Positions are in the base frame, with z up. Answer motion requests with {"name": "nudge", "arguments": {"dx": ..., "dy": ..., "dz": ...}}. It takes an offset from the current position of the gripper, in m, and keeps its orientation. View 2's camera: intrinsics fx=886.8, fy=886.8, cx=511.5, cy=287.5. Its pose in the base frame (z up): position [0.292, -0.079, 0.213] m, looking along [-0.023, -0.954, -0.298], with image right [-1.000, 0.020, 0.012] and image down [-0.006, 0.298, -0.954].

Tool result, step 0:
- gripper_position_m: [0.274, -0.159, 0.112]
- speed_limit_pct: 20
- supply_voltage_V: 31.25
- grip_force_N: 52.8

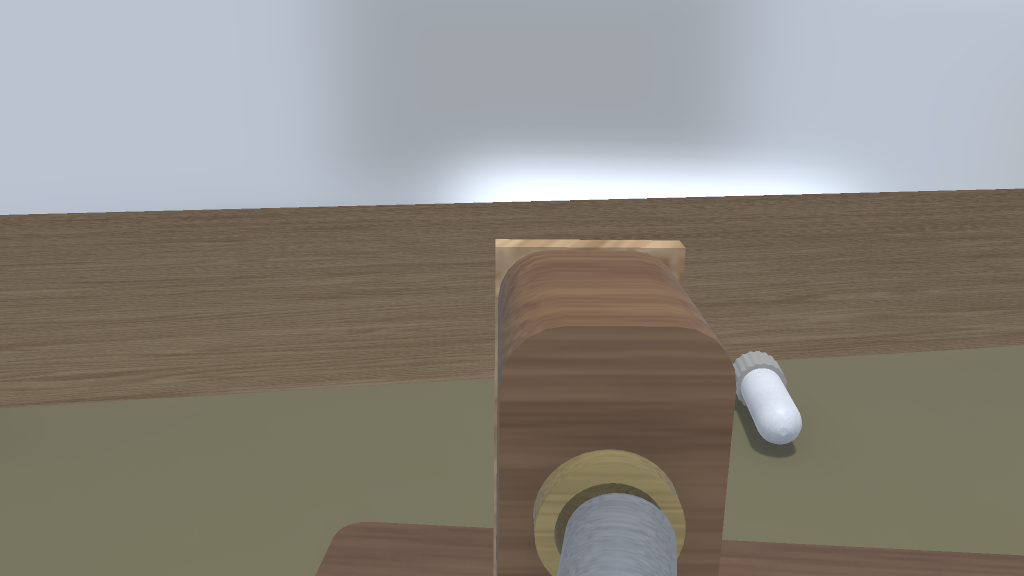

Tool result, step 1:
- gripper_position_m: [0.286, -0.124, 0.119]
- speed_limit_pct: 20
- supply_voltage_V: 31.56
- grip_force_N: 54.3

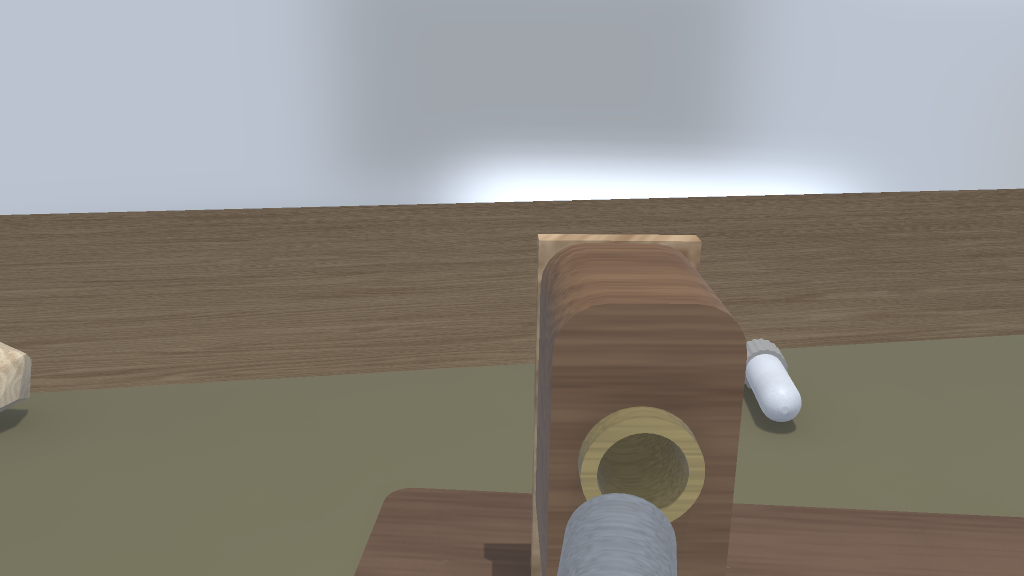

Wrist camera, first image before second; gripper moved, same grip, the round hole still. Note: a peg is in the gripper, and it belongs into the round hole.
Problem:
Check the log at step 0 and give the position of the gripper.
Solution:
[0.274, -0.159, 0.112]
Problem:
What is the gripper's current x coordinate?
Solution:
0.286 m
